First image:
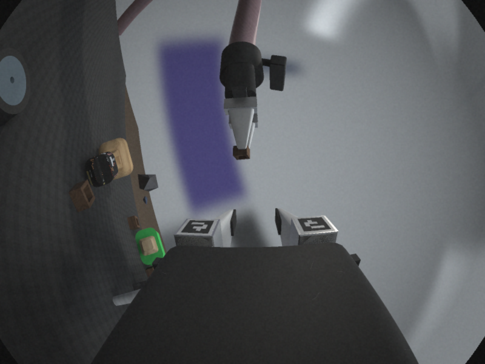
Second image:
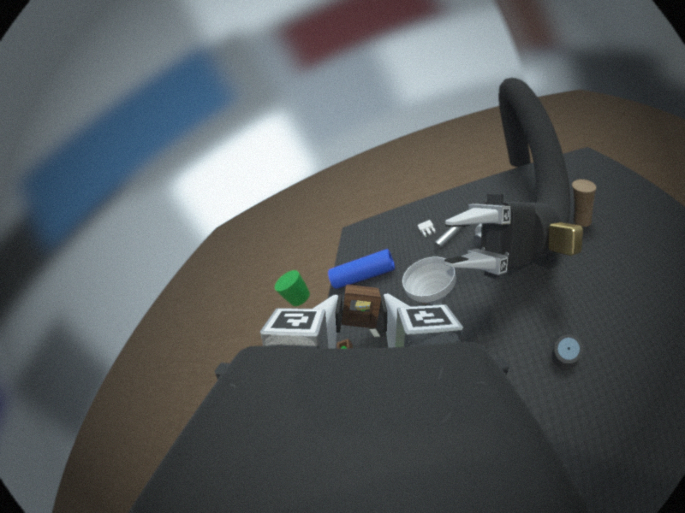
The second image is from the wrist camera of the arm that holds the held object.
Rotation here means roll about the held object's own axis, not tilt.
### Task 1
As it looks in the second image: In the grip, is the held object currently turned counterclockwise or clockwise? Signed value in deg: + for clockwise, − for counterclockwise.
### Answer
9

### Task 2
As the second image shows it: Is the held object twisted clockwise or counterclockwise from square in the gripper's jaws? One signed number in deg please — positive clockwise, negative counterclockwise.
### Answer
9
